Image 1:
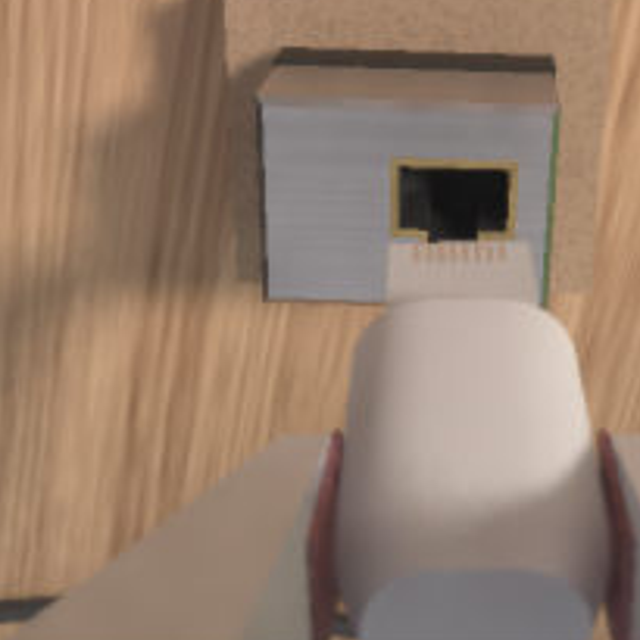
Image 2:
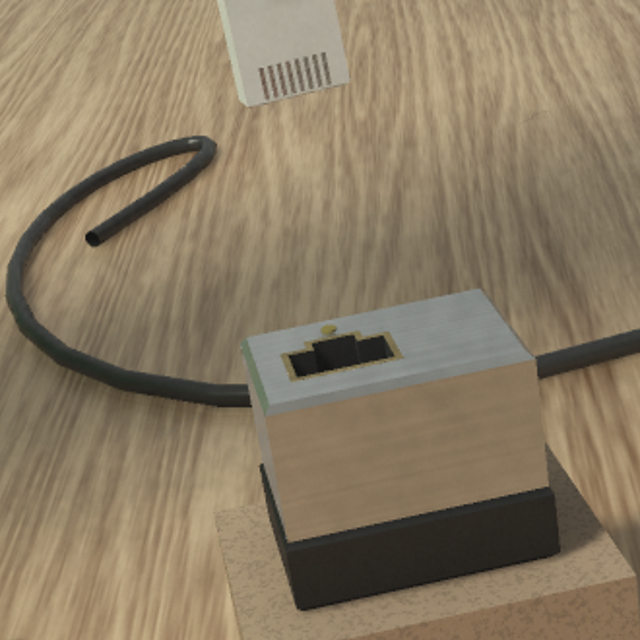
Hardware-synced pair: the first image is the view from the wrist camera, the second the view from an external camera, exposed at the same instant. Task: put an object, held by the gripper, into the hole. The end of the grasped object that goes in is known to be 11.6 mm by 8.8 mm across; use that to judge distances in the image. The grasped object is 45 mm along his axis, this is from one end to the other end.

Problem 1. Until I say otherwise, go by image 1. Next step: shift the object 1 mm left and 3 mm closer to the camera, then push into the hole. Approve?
Not yet. That move goes the wrong way. Swing the object's rear end 7 degrees closer to the camera, pivoting on its tip. Turn it 2 degrees clockwise, as seen from its rear end. Shift the object 1 mm left and 3 mm farther from the camera. Then guide it straight in.
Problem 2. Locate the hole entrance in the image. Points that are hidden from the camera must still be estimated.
x=453, y=199
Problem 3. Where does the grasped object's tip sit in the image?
x=459, y=277
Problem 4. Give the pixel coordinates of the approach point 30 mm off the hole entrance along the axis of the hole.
x=449, y=294
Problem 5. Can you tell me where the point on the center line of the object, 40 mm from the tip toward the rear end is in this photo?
x=473, y=575
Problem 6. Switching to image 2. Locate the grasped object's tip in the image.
x=294, y=93
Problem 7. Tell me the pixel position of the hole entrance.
x=340, y=356
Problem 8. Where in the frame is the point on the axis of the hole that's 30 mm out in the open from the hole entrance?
x=302, y=116
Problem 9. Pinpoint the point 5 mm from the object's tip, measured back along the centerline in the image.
x=284, y=48
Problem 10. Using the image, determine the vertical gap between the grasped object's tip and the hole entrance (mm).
34 mm
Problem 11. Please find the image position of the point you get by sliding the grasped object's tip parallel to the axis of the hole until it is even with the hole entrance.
x=338, y=367
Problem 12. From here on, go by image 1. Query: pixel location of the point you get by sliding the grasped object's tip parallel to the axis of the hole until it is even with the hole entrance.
x=461, y=173
